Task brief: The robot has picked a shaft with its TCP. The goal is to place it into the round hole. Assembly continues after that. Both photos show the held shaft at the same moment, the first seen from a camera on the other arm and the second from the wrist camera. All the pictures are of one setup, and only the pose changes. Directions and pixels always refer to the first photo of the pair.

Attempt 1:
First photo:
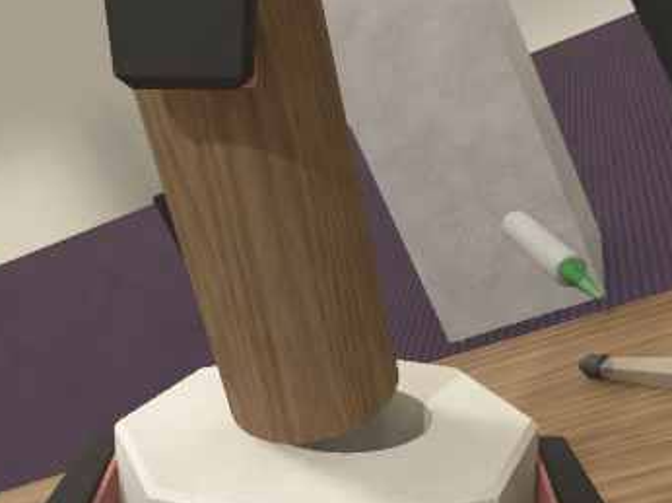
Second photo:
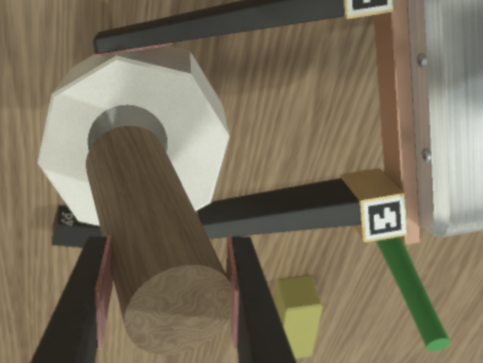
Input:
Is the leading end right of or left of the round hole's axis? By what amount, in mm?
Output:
5.0 mm left

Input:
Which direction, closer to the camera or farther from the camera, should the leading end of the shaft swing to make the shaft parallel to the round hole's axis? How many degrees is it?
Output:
14 deg closer

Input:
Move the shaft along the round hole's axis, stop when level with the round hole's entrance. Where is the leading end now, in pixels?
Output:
[314, 413]

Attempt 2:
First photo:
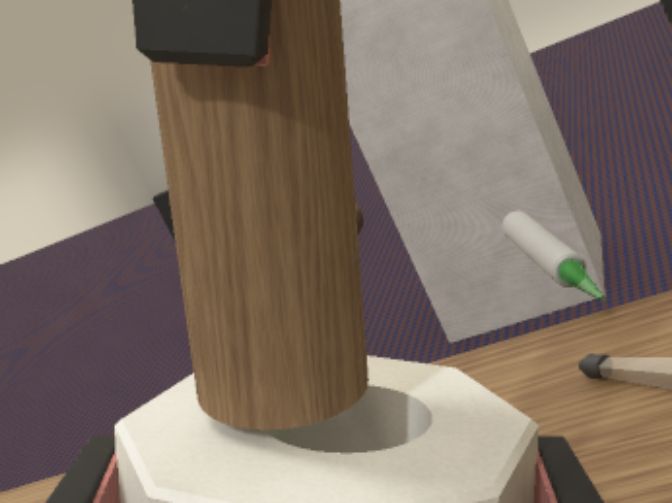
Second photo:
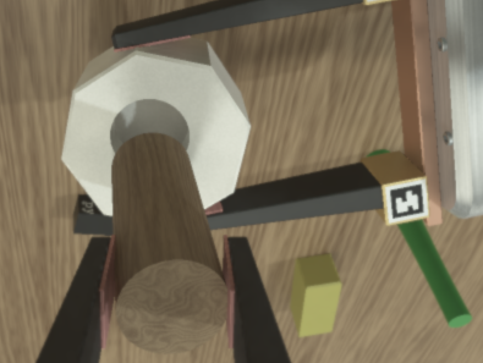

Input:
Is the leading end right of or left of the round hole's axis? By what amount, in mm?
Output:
9.9 mm left

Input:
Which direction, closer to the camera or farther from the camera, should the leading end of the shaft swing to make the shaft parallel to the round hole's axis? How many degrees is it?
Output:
6 deg closer

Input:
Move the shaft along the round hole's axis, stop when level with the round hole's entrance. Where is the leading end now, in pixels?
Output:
[283, 412]

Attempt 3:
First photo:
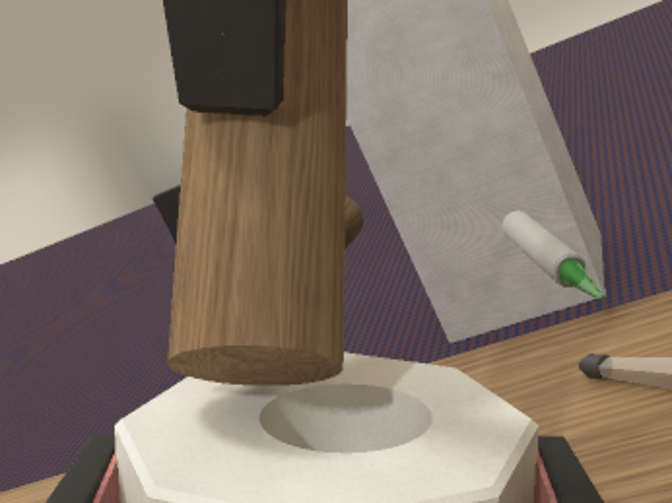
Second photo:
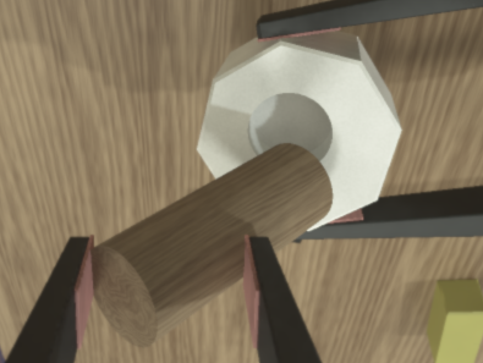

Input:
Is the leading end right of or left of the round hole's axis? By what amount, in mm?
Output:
14.0 mm left

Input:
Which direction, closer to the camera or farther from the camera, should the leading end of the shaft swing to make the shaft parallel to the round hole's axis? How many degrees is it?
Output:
34 deg farther

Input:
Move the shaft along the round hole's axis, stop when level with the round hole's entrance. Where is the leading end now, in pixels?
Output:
[257, 417]

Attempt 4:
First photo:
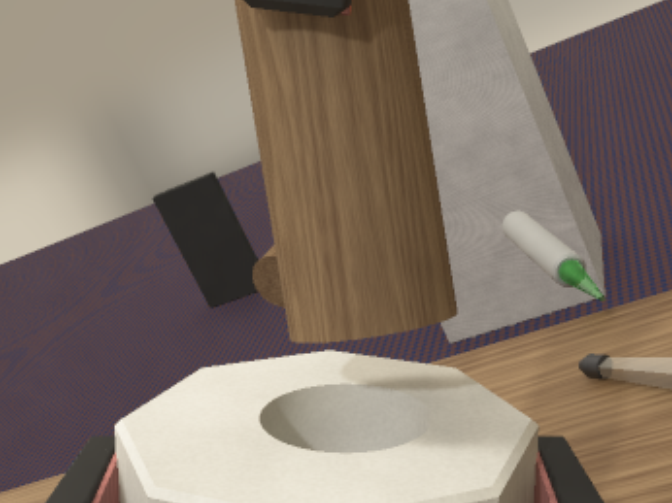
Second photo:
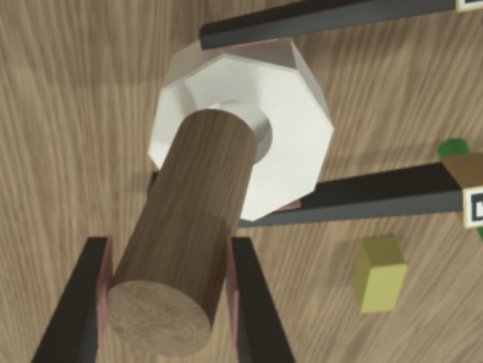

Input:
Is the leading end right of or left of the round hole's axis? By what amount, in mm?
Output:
4.4 mm right

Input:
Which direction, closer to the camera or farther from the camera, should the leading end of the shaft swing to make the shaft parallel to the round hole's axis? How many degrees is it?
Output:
11 deg farther

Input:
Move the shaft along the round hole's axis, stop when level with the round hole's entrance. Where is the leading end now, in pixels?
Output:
[373, 403]

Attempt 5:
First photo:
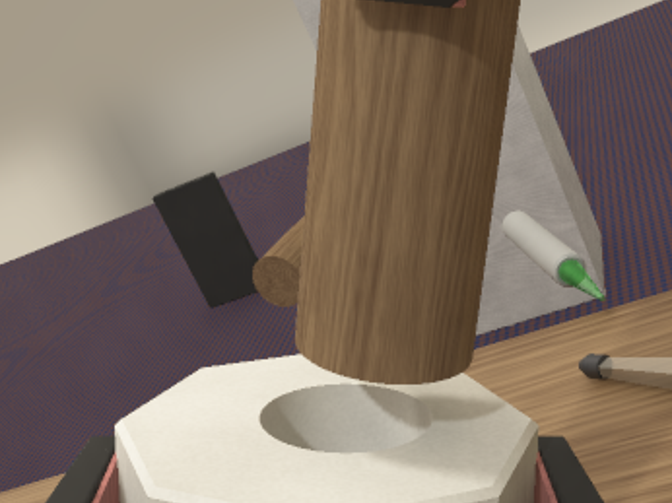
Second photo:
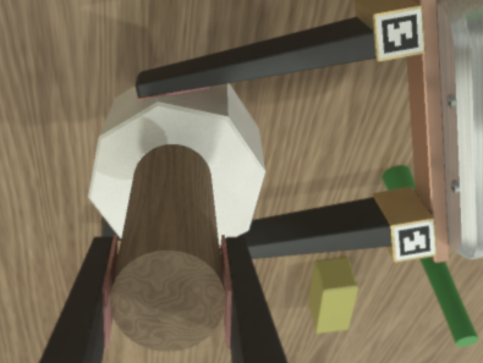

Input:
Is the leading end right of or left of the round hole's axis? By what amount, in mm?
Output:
5.9 mm right

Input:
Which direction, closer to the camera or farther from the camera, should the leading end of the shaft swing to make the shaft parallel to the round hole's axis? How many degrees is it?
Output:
4 deg closer

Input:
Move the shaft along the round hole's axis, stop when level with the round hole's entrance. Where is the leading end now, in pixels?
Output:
[383, 422]
